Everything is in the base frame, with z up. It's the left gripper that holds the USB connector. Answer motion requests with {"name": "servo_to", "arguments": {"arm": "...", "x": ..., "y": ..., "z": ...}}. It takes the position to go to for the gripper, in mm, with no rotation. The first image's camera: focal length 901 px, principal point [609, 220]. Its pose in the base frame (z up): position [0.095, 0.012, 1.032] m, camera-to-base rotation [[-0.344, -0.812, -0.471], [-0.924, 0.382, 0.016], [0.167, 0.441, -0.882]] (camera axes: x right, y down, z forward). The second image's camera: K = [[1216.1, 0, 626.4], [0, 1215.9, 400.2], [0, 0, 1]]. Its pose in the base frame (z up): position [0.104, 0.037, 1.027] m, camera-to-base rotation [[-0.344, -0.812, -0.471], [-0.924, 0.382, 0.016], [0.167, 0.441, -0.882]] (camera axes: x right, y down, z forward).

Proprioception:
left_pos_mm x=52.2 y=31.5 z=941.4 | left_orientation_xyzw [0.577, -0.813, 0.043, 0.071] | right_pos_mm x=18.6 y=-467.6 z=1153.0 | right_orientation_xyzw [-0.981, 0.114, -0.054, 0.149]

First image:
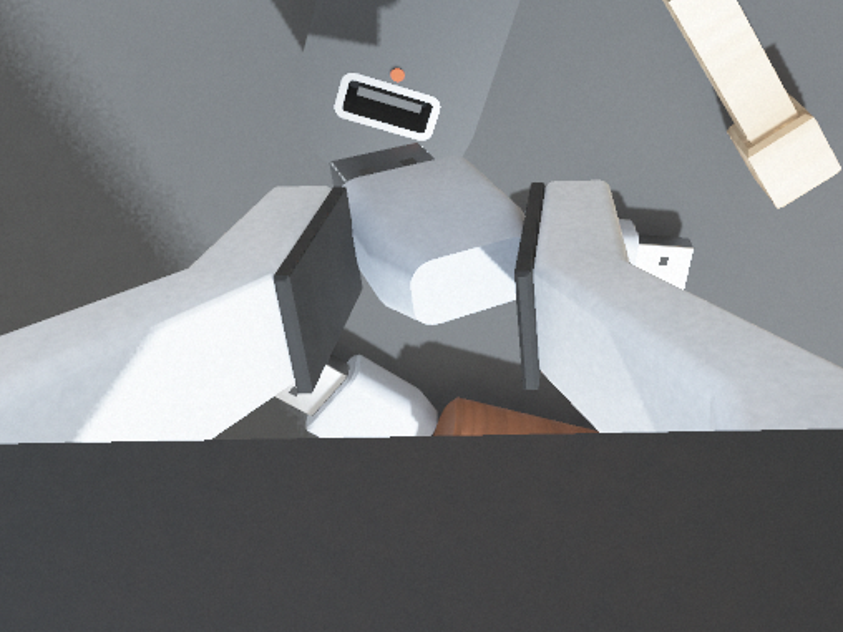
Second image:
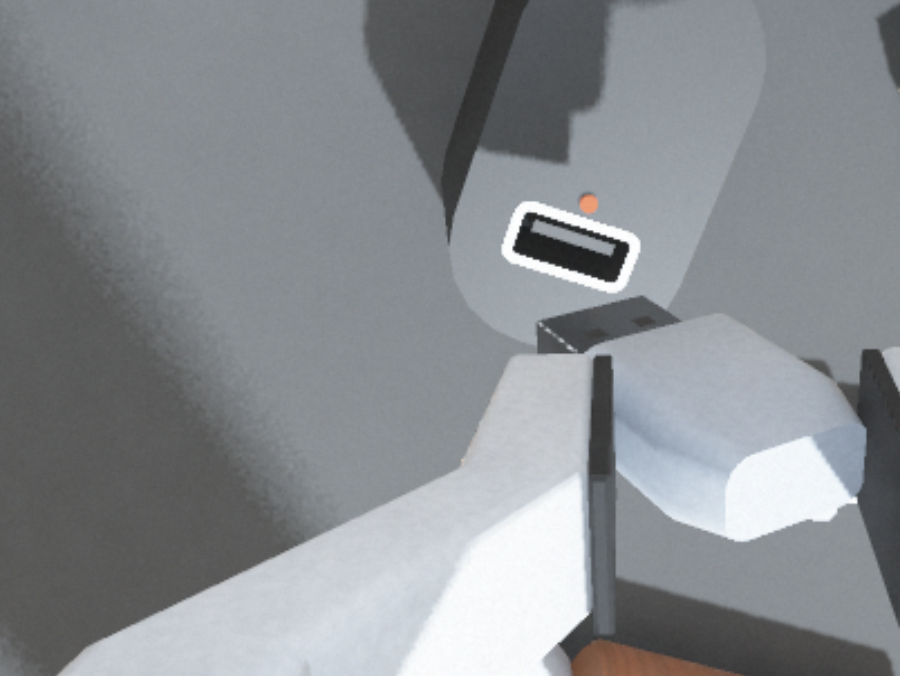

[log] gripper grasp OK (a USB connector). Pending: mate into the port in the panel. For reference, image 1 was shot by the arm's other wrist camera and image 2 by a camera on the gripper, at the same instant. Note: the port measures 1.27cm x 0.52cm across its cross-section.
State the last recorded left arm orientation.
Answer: [0.577, -0.813, 0.043, 0.071]
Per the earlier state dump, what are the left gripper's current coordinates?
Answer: x=52.2 y=31.5 z=941.4
